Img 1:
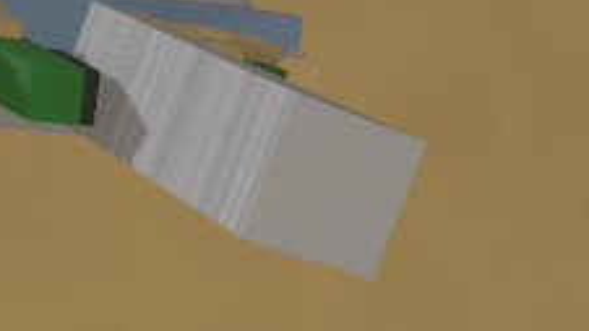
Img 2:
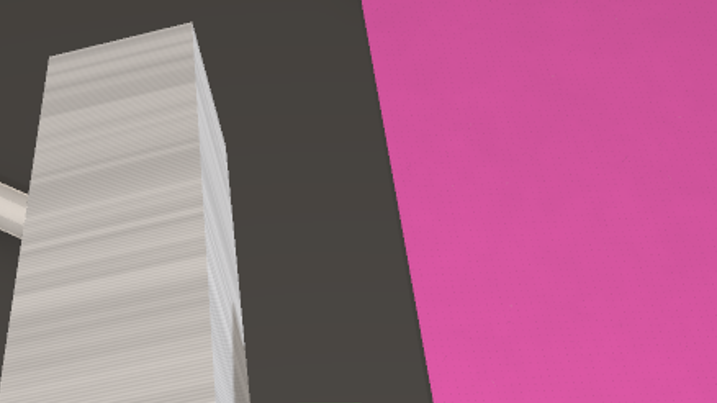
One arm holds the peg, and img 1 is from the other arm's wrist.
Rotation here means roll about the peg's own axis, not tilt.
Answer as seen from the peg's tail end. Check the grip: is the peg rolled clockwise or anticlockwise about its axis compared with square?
anticlockwise

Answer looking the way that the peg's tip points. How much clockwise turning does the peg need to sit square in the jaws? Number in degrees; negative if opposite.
14

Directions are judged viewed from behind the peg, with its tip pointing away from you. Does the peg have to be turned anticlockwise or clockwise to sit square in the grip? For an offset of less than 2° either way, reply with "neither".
clockwise

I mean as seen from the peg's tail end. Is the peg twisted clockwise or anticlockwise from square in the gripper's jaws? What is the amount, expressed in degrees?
14° anticlockwise
